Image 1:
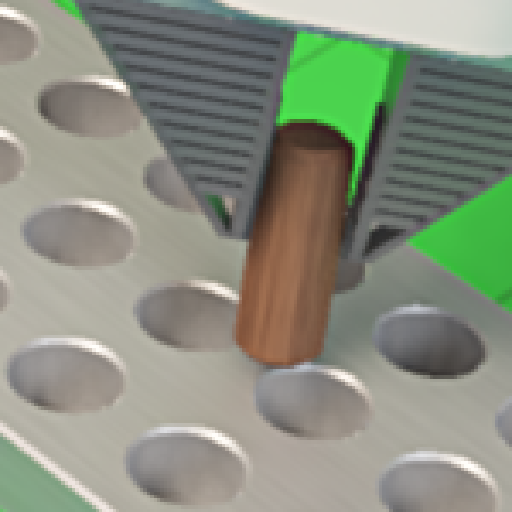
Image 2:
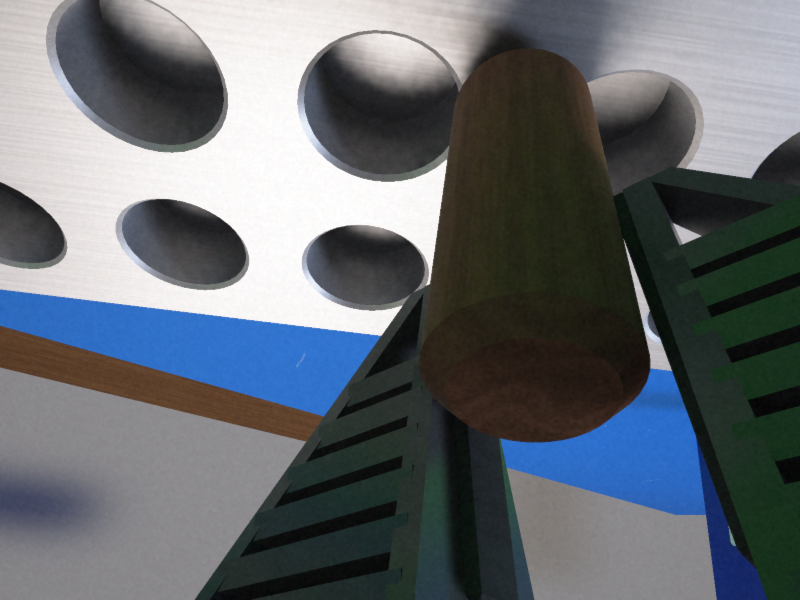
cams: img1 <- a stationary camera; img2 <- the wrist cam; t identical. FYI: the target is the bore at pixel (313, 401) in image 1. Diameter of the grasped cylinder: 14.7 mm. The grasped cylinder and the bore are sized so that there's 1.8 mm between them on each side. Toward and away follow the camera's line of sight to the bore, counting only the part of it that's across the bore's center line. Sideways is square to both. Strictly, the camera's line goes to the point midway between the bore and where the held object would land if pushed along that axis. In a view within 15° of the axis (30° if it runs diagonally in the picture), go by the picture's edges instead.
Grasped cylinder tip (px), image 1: (276, 350)
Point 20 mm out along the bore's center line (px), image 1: (331, 300)
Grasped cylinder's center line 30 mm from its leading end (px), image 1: (304, 185)
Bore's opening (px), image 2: (612, 147)
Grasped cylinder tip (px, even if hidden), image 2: (520, 109)
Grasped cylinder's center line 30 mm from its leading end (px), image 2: (527, 299)
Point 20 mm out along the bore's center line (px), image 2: (648, 274)
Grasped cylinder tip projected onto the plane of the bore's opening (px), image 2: (520, 105)
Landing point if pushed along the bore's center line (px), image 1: (276, 354)
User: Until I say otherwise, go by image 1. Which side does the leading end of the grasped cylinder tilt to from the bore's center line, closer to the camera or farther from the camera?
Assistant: Closer
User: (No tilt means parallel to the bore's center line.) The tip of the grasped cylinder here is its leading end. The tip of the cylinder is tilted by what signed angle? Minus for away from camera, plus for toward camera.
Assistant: +7.1°
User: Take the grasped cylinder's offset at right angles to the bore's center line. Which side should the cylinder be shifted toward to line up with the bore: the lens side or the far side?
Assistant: the lens side
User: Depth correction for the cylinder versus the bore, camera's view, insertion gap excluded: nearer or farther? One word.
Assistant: nearer
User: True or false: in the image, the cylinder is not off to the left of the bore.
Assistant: False
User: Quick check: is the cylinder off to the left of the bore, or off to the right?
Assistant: It's off to the left.
